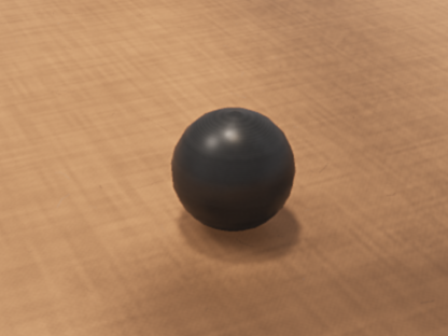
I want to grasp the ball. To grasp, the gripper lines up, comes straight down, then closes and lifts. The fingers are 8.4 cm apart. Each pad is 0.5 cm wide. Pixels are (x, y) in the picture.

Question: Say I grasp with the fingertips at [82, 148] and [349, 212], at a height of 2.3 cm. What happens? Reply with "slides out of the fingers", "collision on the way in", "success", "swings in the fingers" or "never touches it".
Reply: slides out of the fingers
